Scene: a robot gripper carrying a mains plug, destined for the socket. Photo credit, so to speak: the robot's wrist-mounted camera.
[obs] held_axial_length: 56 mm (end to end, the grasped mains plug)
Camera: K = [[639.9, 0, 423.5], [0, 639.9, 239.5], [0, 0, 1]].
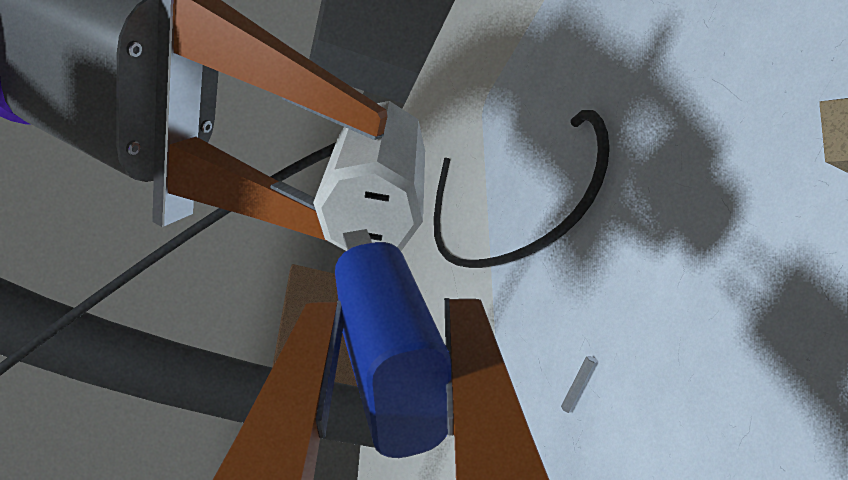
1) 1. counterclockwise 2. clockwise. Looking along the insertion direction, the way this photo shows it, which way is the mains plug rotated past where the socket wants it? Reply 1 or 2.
1
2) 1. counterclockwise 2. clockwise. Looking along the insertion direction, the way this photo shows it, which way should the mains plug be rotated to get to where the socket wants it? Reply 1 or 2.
2
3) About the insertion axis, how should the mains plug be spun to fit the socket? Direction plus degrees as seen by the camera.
CW 12.9°
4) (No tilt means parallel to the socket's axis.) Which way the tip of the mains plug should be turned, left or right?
It should be turned to the right.
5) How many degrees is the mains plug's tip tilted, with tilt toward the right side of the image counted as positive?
-17.4°
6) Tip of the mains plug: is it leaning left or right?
Left.
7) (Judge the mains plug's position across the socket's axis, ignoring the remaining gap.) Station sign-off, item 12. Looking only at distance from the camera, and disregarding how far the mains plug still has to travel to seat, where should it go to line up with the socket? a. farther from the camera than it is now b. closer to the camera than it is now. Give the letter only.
b
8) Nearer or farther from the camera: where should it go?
nearer
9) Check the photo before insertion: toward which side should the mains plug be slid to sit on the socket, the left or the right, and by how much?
The right, 2.6 mm
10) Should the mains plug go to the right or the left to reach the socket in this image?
The right
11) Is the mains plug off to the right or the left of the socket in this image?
The left
